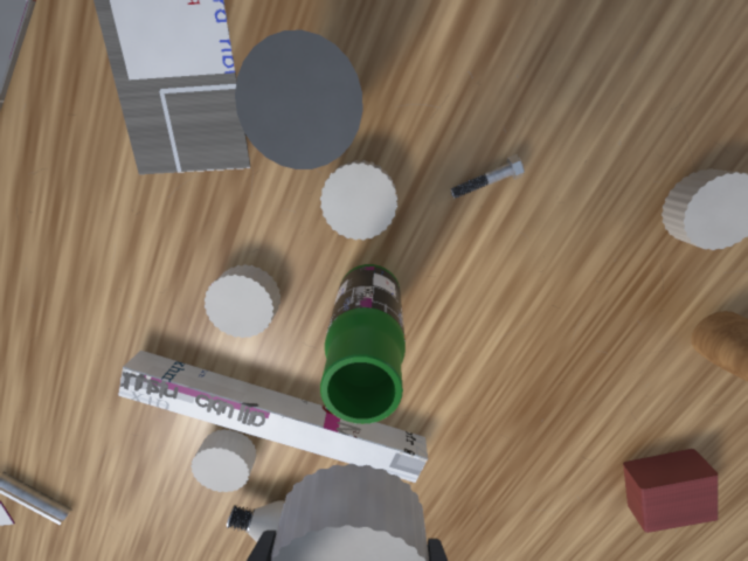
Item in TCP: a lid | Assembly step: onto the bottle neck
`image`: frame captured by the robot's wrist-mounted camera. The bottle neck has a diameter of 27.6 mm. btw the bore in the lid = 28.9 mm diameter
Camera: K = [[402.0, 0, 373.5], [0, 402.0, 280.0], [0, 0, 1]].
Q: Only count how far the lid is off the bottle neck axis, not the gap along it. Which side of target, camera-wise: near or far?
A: Far.
